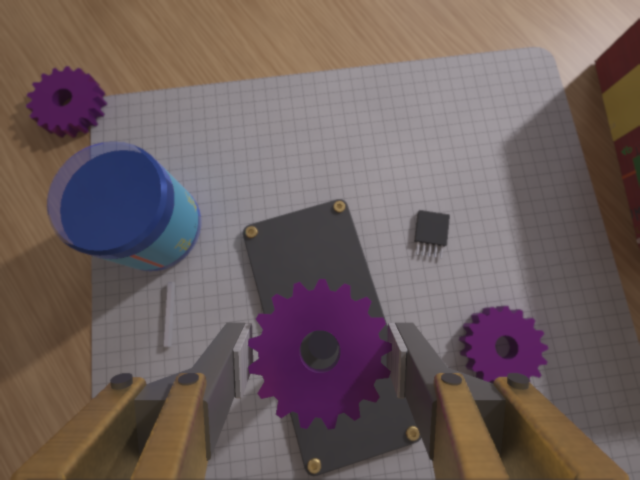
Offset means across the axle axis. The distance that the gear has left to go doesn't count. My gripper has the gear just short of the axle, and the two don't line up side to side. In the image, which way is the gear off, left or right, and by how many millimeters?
Left, 1 mm

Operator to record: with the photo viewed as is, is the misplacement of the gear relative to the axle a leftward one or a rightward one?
Leftward
